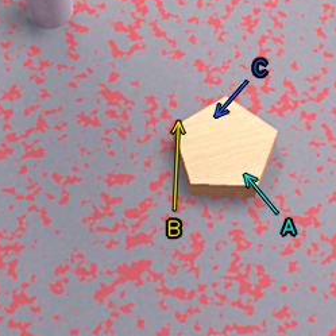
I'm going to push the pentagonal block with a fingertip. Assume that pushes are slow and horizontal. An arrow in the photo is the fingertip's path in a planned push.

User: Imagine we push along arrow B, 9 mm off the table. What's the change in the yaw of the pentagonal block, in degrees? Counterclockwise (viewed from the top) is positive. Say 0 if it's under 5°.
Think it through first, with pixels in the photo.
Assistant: The push goes from [174, 210] to [178, 121].
In the photo, it goes mostly up.
The center of mass is at [224, 150].
The push's line passes left of the center of mass.
Pushing up, left of the center of mass, turns it clockwise.
Answer: -15
